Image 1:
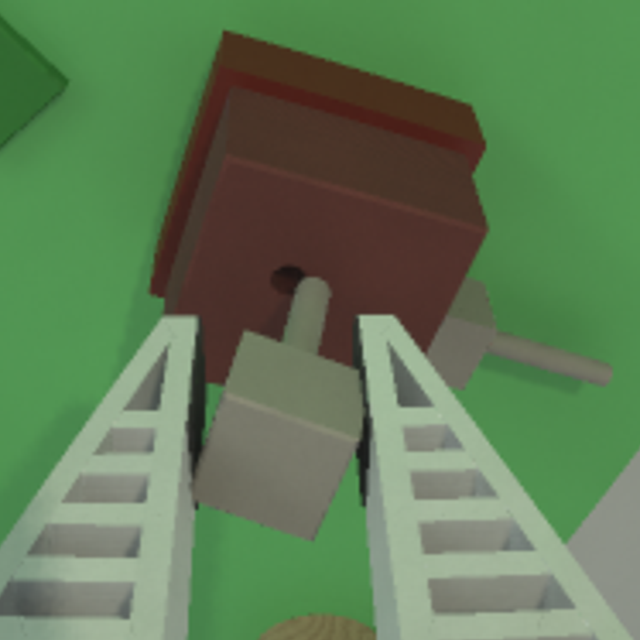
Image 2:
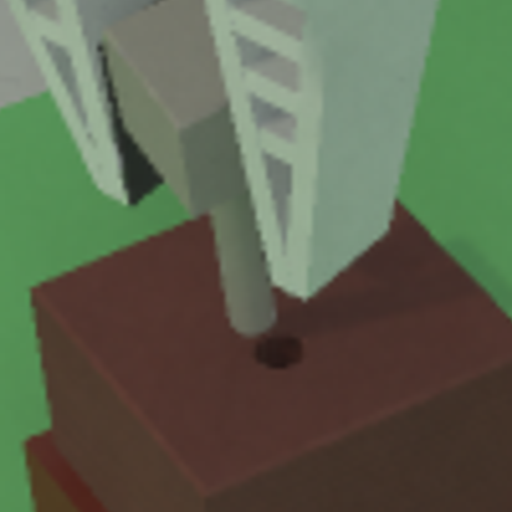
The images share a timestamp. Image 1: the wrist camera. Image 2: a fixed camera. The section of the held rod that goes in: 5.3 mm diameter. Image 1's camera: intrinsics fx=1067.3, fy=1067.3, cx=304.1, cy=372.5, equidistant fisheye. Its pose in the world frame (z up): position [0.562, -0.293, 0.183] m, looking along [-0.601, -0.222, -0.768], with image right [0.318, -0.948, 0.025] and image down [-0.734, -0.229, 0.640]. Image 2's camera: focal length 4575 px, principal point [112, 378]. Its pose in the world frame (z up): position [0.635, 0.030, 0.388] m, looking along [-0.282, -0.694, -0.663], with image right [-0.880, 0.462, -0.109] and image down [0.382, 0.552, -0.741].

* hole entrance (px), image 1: [289, 281]
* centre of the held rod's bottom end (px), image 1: [313, 292]
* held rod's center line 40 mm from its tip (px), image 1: [279, 431]
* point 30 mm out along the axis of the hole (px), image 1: [292, 405]
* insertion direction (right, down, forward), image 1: [-0.03, -0.64, 0.77]
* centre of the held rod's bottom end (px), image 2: [252, 316]
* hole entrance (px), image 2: [280, 349]
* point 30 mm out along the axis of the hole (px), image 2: [256, 146]
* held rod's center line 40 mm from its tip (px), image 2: [216, 94]
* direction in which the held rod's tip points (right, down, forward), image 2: [0.12, 0.58, 0.81]
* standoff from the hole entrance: 3.3 mm
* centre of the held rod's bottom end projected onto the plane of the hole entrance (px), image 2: [255, 337]
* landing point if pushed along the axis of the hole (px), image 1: [312, 280]
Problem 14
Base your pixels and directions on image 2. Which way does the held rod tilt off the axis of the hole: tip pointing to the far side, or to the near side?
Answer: far side
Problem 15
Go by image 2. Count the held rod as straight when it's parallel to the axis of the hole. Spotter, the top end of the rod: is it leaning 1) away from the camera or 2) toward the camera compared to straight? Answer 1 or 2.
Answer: 2
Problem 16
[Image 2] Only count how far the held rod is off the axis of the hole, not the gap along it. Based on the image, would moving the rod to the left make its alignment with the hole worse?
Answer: Yes
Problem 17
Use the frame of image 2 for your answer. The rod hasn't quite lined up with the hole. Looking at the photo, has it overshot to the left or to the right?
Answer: It has overshot to the left.
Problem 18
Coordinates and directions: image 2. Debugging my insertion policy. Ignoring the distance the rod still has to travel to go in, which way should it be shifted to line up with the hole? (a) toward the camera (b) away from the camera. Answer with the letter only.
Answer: a
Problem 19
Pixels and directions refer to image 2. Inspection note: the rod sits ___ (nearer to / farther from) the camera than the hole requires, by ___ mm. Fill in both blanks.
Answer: Farther from, 2.6 mm
